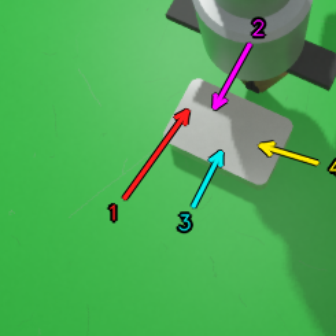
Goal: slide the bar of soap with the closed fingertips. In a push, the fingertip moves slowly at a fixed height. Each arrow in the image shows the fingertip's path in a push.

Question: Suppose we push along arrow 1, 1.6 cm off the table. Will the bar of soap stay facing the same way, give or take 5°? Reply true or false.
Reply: false
